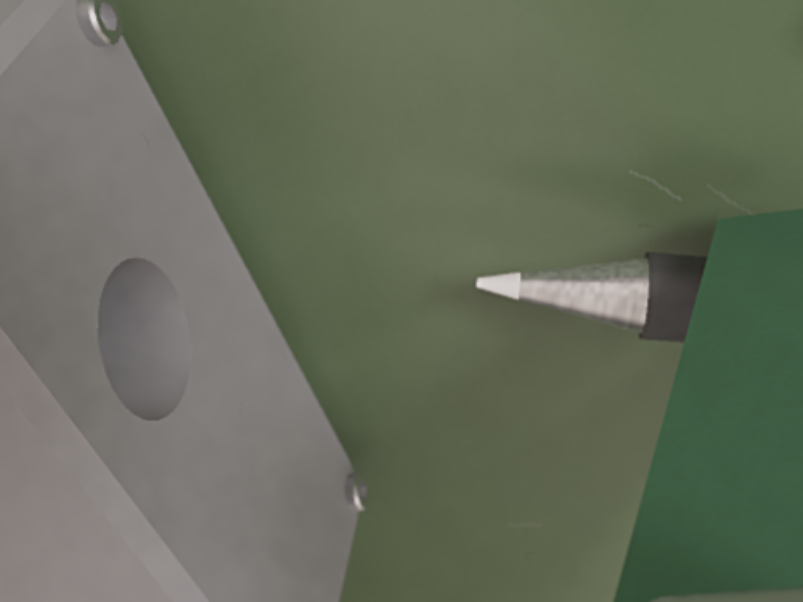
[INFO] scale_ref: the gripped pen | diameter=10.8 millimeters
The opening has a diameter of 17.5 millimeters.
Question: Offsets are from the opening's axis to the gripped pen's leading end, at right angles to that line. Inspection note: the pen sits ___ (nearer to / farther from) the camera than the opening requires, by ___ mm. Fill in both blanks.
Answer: Farther from, 17.9 mm

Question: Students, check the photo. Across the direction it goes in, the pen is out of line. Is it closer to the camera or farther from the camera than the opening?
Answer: Farther

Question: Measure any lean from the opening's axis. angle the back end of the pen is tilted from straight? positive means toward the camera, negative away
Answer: -11°

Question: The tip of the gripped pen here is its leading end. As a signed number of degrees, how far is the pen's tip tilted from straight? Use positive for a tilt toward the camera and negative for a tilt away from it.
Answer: +11°

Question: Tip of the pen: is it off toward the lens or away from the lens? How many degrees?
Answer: Toward the lens, 11°

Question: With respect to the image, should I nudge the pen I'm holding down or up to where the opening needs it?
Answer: down

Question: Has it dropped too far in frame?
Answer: No

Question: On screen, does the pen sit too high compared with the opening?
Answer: Yes

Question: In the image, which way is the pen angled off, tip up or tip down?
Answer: Tip up
